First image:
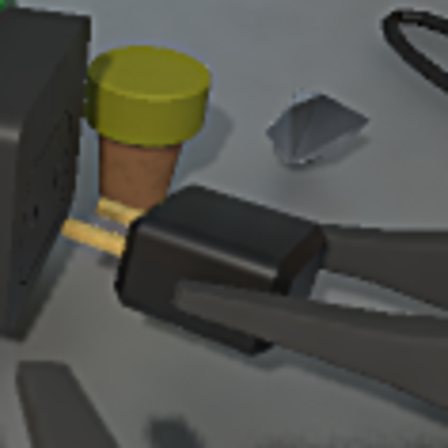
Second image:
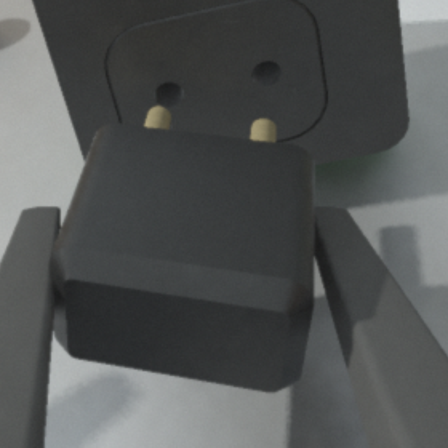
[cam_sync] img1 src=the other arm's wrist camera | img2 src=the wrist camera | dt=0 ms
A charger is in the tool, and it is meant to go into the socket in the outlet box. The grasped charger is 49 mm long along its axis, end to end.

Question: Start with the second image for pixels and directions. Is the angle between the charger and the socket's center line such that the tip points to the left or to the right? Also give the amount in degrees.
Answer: 12° right
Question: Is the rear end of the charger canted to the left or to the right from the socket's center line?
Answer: Left
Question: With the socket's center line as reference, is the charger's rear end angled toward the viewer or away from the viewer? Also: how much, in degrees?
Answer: 1° away
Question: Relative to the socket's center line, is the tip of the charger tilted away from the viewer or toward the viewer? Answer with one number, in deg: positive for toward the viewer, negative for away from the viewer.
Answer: 1
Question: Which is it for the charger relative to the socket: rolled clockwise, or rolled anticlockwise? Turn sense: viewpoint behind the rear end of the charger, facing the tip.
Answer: Clockwise
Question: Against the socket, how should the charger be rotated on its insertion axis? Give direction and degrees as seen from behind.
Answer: Anticlockwise 14°
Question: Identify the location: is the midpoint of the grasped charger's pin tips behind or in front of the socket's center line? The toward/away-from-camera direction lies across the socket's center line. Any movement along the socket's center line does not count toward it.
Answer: Behind
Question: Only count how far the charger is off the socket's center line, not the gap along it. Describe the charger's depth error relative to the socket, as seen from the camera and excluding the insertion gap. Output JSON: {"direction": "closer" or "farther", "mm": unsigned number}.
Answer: {"direction": "farther", "mm": 1.6}
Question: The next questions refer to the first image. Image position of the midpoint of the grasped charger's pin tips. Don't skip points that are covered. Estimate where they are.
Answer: [82, 215]
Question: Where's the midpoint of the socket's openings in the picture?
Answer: [45, 196]
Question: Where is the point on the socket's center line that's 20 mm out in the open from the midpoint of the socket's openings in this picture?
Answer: [131, 213]
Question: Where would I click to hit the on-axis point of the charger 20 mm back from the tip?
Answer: [165, 245]
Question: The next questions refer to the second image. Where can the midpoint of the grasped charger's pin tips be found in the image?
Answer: [211, 120]
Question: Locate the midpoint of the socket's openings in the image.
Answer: [217, 84]
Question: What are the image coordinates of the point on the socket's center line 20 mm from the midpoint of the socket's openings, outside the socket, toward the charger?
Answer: [230, 144]
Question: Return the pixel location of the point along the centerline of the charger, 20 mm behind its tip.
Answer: [198, 193]
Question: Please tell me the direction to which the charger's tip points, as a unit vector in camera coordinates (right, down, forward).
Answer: [0.21, -0.53, 0.82]
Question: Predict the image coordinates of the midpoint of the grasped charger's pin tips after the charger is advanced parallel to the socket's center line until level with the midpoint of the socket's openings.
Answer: [206, 94]
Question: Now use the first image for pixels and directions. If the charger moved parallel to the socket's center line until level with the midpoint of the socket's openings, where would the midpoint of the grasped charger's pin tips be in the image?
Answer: [42, 207]
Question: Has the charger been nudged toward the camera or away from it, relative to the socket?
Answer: Toward it
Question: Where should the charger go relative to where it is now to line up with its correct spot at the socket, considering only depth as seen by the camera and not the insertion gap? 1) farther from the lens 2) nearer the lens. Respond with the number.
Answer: 1
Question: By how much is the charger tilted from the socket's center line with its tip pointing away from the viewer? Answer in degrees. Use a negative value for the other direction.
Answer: 10
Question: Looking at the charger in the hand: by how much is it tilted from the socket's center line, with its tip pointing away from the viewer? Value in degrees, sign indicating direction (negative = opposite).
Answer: 10
